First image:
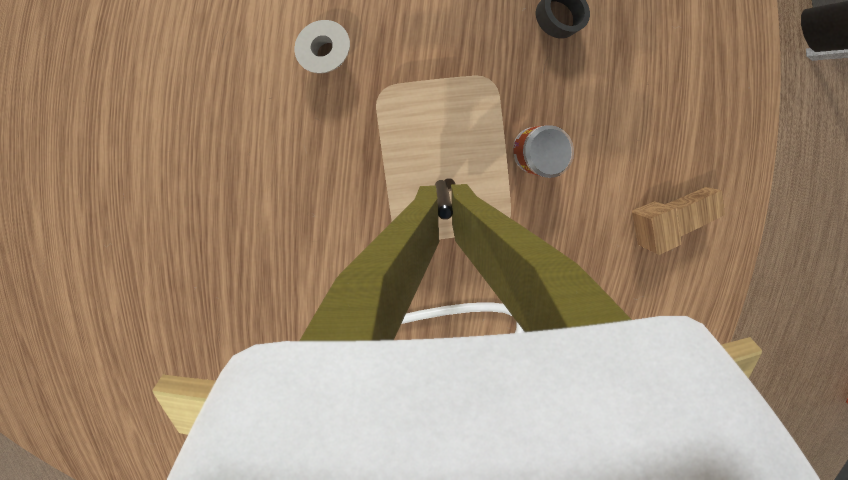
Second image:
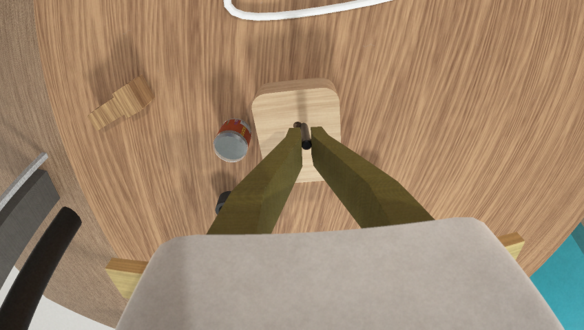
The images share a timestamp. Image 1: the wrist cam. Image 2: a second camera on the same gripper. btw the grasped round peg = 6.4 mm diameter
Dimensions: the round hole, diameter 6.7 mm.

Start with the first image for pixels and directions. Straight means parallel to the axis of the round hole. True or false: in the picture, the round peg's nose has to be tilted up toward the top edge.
False
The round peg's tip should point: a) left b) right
a
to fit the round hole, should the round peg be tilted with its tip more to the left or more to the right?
left
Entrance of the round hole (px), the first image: (448, 184)
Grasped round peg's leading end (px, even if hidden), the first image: (440, 185)
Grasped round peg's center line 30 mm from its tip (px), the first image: (444, 205)
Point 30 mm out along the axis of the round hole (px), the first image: (456, 191)
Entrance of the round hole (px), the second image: (297, 125)
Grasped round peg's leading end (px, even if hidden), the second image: (303, 126)
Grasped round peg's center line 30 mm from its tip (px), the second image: (305, 140)
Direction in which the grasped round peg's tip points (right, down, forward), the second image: [-0.01, -0.42, 0.91]
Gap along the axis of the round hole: 1.8 mm
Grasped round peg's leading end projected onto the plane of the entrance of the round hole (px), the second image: (303, 125)
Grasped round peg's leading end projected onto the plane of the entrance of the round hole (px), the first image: (440, 185)
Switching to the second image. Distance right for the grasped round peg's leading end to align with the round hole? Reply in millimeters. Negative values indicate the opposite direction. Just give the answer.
-4.3
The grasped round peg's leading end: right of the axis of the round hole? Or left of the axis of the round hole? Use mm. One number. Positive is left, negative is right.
-4.3
